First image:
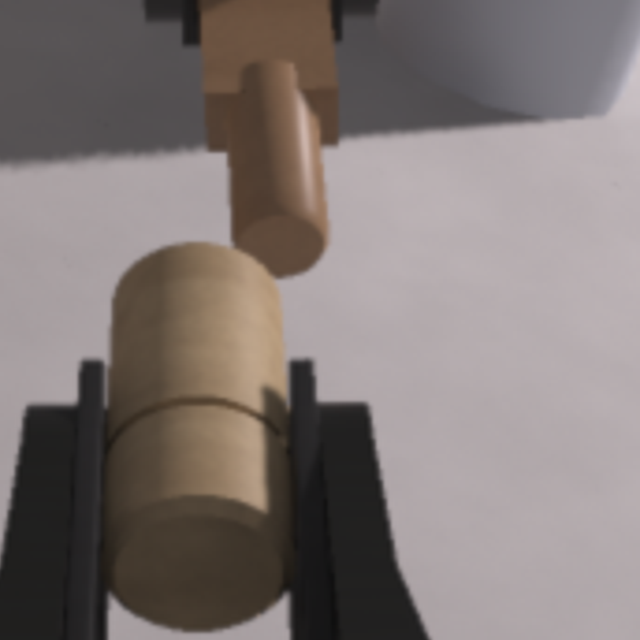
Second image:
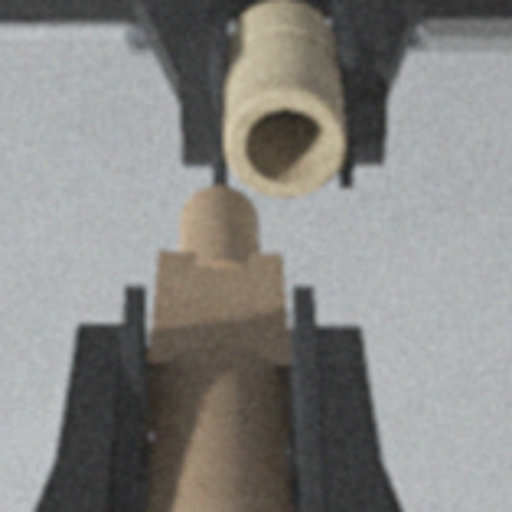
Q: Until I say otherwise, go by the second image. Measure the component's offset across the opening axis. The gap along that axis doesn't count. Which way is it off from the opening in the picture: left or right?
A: Left

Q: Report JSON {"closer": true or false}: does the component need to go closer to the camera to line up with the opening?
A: {"closer": true}

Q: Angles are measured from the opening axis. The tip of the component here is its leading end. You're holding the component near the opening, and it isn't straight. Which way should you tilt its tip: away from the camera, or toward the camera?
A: toward

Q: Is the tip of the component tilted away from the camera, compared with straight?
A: Yes

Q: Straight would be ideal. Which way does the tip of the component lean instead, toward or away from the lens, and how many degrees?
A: Away from the lens, 5°
